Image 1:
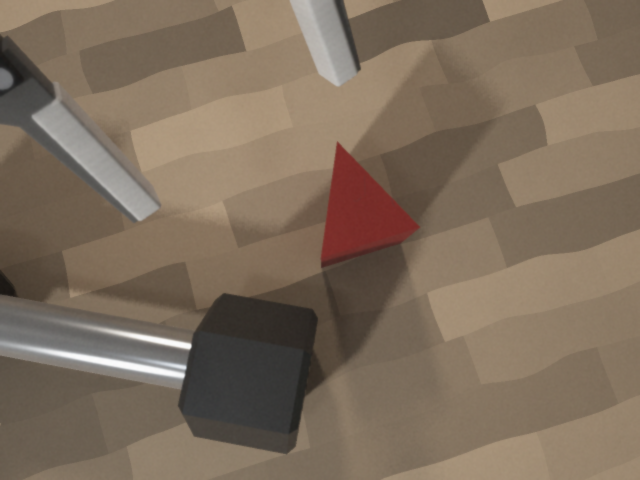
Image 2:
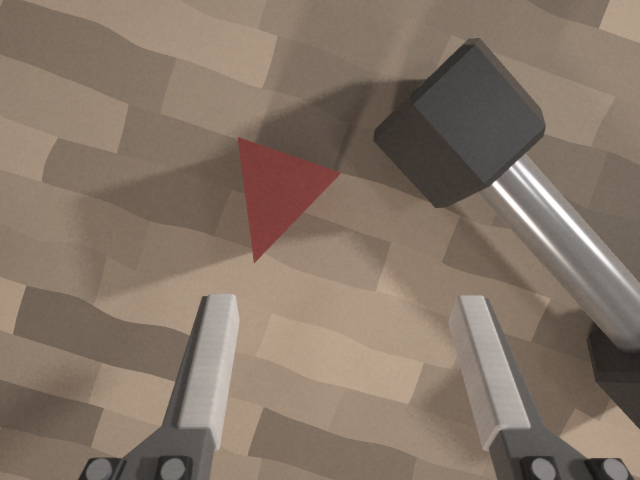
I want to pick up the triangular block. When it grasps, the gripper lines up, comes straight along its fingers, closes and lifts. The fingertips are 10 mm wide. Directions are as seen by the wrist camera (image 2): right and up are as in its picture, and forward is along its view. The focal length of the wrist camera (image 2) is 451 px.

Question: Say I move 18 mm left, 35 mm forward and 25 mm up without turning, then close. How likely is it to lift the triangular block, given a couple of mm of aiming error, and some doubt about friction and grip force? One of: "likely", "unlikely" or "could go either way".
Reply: unlikely

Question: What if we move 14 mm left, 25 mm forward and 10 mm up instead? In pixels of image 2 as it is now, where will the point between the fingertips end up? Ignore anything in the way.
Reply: (302, 270)

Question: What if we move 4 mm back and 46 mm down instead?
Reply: (346, 469)

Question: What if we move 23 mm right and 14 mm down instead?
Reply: (422, 356)
